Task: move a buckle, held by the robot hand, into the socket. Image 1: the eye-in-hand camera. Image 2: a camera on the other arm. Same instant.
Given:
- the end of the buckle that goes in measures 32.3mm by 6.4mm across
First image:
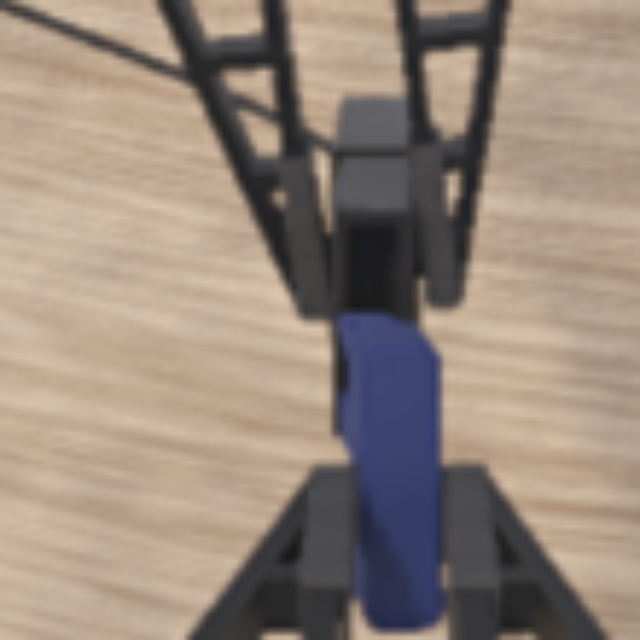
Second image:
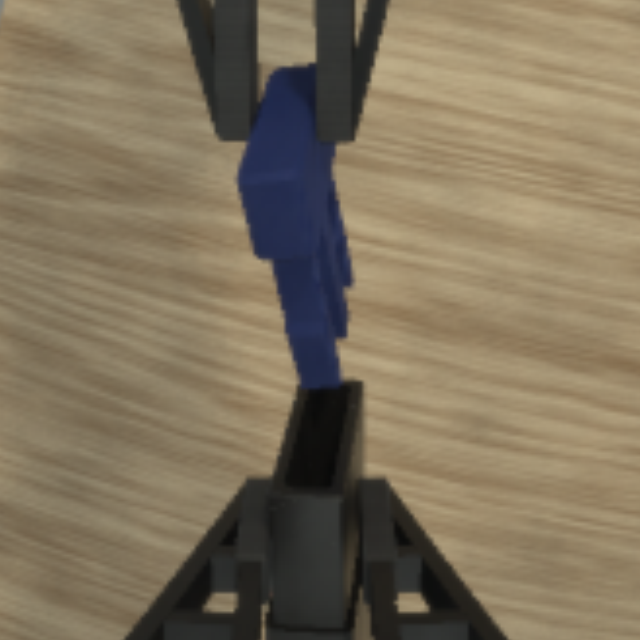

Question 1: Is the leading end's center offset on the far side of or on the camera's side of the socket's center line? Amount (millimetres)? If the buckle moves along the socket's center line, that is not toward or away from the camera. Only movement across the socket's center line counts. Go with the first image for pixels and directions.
6.6 mm to the far side
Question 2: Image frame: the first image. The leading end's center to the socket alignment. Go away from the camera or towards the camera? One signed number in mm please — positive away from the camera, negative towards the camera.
-6.6
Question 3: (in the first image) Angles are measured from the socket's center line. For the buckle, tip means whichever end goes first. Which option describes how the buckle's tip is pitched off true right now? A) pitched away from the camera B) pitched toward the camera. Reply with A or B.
A
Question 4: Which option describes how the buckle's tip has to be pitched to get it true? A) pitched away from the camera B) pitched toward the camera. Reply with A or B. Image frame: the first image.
B
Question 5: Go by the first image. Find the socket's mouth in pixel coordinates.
(372, 328)
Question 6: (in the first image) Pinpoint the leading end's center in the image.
(363, 414)
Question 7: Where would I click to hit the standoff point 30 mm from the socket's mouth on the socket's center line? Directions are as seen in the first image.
(368, 413)
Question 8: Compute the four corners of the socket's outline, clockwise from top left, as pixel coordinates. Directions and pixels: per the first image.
(346, 222), (399, 223), (398, 429), (347, 428)
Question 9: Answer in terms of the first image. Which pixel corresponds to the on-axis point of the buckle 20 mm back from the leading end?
(380, 449)
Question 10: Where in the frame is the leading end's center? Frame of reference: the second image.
(329, 330)
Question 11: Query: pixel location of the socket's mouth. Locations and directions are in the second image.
(319, 432)
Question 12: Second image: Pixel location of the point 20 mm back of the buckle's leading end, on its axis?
(307, 231)
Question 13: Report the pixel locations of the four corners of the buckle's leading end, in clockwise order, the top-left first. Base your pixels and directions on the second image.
(318, 280), (354, 277), (340, 386), (300, 389)
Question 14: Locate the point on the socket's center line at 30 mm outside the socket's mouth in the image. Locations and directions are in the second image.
(316, 270)
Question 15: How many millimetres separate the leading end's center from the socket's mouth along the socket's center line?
16.2 mm
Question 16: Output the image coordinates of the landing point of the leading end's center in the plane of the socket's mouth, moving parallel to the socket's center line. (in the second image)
(330, 412)
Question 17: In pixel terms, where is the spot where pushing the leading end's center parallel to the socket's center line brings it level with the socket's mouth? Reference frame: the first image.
(365, 368)
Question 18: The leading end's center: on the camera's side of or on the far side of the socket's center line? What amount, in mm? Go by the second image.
6.4 mm to the far side
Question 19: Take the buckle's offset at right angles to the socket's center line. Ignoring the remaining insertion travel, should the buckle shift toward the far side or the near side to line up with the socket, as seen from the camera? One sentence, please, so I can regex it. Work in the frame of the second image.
It should shift toward the near side.
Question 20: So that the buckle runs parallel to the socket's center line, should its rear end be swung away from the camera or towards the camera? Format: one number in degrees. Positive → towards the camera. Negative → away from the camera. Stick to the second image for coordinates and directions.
-11
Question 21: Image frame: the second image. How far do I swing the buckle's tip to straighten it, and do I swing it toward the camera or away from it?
11°, toward the camera
